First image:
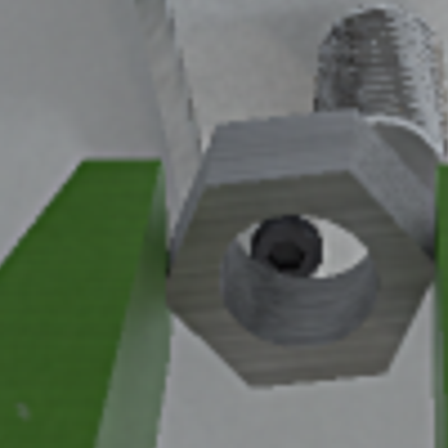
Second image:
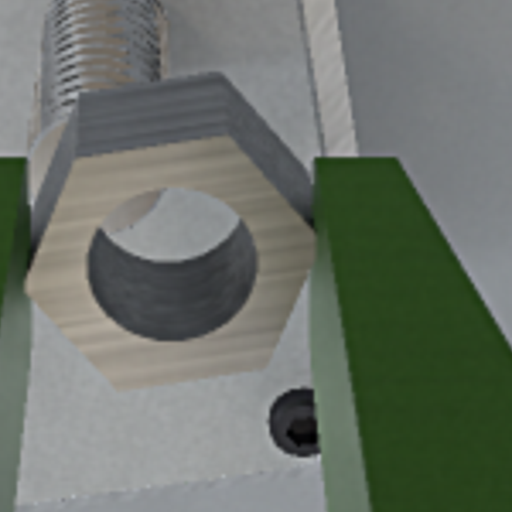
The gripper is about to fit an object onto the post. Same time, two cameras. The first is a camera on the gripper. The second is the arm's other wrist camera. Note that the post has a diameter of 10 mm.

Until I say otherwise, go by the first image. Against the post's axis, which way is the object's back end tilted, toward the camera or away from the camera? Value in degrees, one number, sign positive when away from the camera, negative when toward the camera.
3.5

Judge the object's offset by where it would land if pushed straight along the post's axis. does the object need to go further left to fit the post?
no

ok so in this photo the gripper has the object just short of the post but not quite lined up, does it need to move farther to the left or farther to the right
farther to the right

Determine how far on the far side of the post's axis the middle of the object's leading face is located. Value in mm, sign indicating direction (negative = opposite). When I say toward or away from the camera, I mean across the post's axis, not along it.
1.3
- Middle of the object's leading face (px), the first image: (306, 215)
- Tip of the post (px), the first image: (379, 180)
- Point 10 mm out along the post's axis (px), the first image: (378, 249)
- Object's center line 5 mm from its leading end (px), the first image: (301, 254)
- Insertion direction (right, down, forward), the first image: [-0.07, -0.49, 0.87]
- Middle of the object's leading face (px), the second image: (168, 190)
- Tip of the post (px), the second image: (95, 176)
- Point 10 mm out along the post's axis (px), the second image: (88, 270)
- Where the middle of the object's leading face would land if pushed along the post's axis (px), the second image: (168, 162)
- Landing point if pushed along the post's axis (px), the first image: (308, 193)

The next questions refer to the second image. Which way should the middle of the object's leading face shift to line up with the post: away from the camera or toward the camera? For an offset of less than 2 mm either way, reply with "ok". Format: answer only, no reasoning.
ok

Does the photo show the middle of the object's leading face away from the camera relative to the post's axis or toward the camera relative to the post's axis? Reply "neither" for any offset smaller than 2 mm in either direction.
neither

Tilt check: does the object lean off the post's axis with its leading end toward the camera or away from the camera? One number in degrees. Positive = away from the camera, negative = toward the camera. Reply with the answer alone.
3.5
